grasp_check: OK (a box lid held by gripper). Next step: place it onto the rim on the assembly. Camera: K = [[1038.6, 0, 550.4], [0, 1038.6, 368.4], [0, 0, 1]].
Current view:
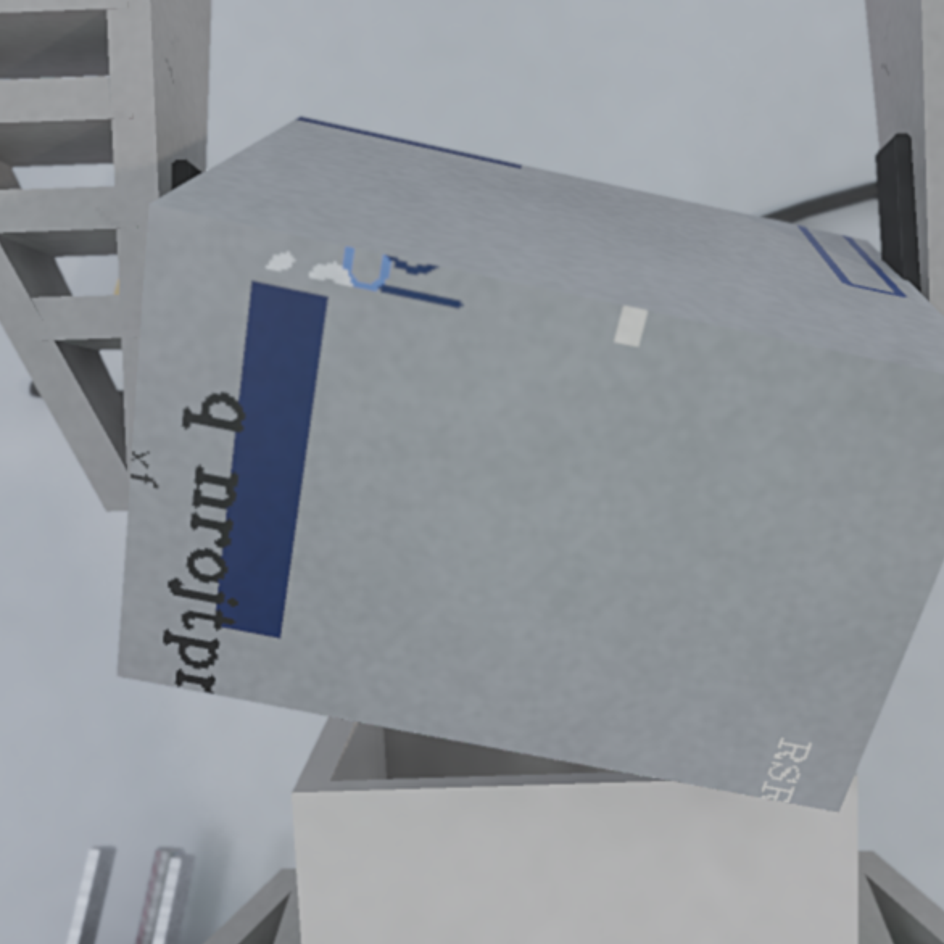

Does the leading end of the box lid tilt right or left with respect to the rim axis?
Left
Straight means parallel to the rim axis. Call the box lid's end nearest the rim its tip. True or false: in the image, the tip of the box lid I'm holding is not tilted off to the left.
False
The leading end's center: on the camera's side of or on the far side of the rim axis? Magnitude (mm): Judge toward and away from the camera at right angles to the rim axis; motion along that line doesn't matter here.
Camera's side, 4.9 mm
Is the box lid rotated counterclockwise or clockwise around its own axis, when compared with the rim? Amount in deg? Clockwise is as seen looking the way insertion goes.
0°
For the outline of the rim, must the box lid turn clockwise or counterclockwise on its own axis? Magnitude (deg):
0°
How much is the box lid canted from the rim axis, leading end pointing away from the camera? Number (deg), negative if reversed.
16
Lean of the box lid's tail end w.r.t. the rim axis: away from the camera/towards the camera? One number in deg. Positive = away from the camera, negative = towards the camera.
-16
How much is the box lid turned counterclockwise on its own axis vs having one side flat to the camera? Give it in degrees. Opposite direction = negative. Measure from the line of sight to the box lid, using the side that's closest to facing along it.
4
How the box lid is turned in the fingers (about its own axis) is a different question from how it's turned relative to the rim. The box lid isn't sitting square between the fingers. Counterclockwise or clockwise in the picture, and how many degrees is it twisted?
Clockwise, 2°
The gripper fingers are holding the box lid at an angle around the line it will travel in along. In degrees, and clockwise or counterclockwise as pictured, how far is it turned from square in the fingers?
2 degrees, clockwise
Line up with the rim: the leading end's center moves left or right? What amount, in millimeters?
Right, 4.9 mm
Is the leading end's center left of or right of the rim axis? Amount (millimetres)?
Left, 4.9 mm
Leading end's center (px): (501, 606)
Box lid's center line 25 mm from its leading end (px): (577, 280)
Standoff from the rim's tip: 10.1 mm
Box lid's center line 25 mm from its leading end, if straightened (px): (486, 256)
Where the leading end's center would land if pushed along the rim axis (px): (506, 739)
